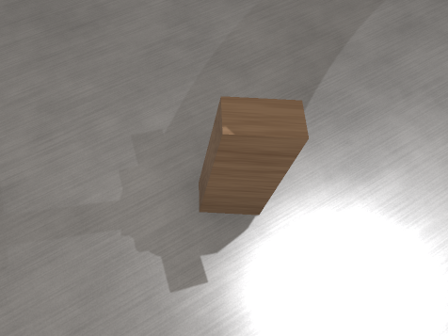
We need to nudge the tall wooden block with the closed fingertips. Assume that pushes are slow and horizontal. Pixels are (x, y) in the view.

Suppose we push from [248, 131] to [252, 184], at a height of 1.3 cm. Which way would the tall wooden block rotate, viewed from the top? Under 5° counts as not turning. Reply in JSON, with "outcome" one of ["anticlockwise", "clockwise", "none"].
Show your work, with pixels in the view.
In the view, it goes mostly down.
The center of mass is at [242, 164]. Projected to the push's height, it's at [232, 188].
The push's line passes right of the center of mass.
Pushing down, right of the center of mass, turns it clockwise.
Answer: {"outcome": "clockwise"}
